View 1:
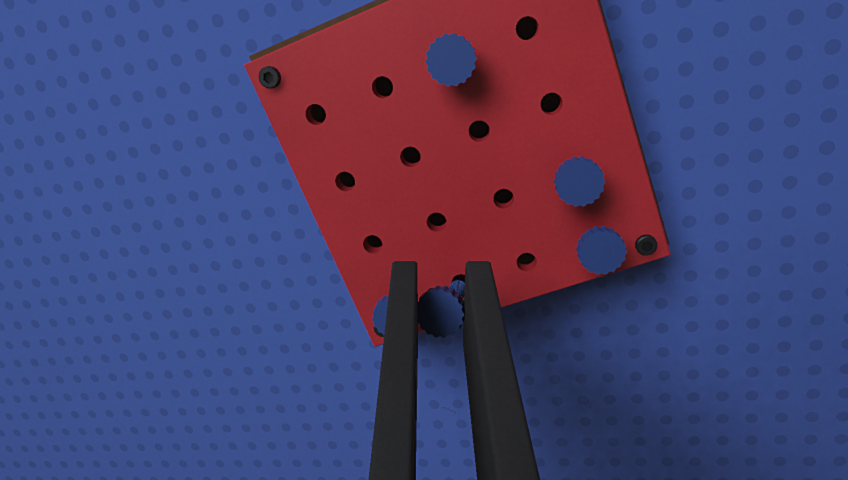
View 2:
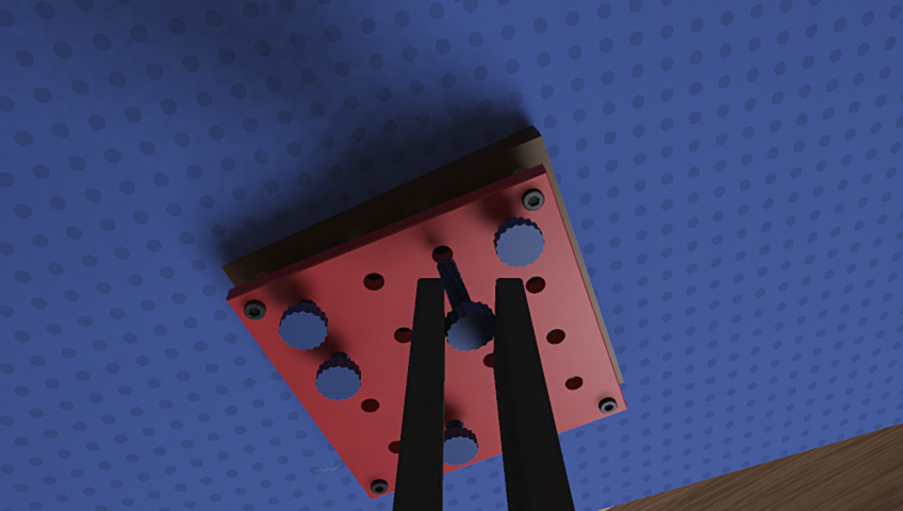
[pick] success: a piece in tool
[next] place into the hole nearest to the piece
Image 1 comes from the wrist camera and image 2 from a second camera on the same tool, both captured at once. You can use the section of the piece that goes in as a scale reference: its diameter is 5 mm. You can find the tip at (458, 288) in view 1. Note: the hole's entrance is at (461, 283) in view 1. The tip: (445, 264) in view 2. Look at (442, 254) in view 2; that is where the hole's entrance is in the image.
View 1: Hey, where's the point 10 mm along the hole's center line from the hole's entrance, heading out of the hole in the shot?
(459, 298)
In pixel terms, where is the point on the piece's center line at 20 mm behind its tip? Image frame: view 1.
(442, 308)
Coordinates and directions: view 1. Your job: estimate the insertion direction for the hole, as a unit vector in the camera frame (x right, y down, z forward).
[0.10, -0.33, 0.94]
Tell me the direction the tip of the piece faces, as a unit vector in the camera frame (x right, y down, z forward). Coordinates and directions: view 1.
[0.25, -0.17, 0.95]
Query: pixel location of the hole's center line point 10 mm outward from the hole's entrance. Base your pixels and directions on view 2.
(446, 275)
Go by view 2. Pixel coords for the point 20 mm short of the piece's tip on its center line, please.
(467, 319)
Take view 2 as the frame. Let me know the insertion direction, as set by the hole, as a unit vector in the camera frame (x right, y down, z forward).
[-0.10, -0.50, 0.86]
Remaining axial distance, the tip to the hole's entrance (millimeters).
4.4 mm
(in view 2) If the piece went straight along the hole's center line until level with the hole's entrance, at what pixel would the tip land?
(444, 255)
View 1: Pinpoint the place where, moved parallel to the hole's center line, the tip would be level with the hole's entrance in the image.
(459, 282)
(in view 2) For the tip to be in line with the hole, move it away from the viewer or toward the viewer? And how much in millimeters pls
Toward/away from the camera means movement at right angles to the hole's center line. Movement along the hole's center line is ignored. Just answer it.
Toward, 0.4 mm
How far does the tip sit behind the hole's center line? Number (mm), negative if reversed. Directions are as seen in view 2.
0.4
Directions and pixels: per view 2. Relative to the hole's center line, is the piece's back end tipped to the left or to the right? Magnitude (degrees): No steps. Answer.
Right, 7.7 deg
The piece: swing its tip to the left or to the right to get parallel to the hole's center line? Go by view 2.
Right
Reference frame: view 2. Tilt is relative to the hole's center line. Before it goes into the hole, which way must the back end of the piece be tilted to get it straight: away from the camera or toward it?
The back end must be tilted 10.2° toward the camera.
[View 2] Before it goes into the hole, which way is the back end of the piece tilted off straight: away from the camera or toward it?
The back end is tilted 10.2° away from the camera.
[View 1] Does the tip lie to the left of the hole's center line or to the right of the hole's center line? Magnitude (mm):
Left, 0.5 mm
